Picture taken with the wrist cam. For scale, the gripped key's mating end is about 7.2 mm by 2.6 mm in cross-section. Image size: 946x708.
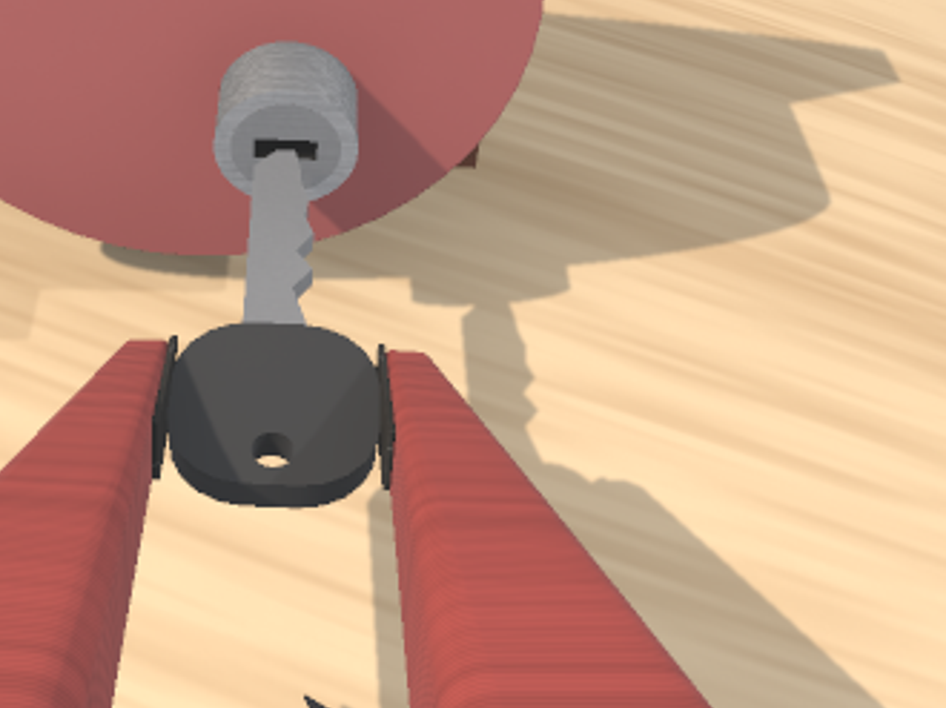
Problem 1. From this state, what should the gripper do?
It's lined up and straight, so push it straight in.
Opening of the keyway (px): (285, 149)
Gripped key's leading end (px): (285, 159)
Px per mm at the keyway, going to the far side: 6.6
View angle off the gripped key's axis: 39°
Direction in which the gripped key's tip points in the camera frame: [0.03, -0.73, 0.68]
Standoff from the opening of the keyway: 1.7 mm
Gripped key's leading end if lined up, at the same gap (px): (285, 158)
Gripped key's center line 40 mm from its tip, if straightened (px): (273, 422)
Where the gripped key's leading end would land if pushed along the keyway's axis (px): (286, 150)
